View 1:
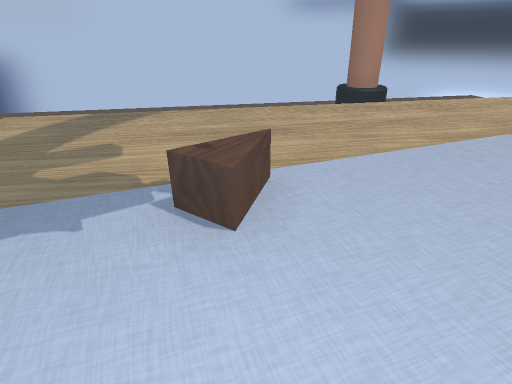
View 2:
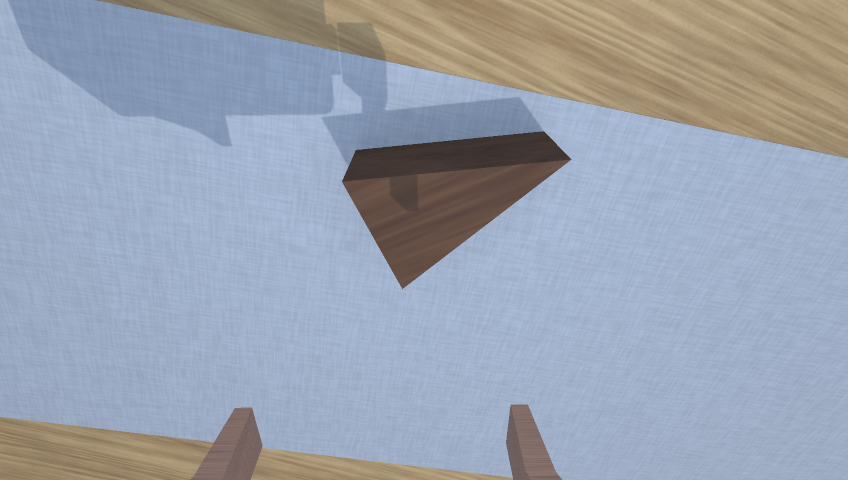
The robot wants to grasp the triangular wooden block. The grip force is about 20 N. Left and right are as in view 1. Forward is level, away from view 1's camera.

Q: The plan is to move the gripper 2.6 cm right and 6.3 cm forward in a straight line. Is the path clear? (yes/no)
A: yes
